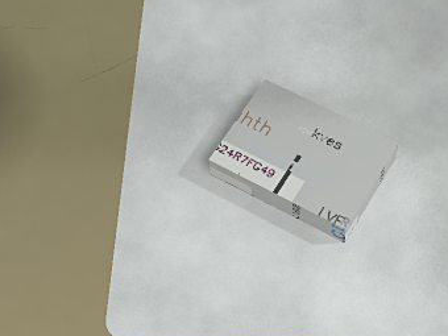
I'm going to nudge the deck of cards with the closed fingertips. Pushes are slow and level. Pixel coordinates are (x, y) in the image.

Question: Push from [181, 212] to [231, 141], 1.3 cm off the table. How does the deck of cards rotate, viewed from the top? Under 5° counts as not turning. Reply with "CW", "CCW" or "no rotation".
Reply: CW
